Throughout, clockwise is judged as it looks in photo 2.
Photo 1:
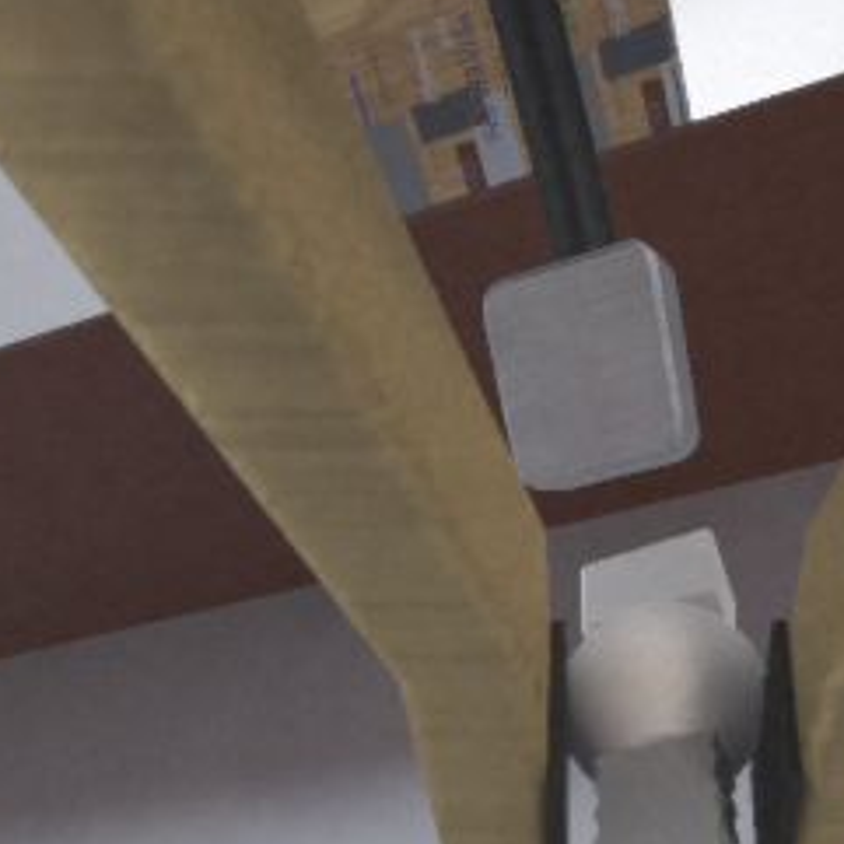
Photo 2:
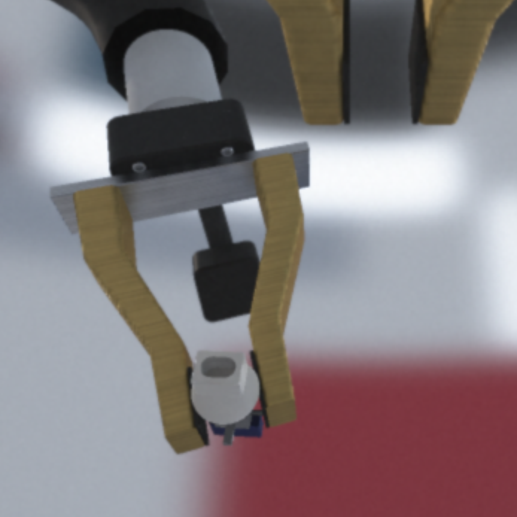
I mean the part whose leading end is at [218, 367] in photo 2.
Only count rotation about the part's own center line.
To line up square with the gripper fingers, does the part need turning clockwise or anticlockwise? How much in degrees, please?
Anticlockwise, 19.9°
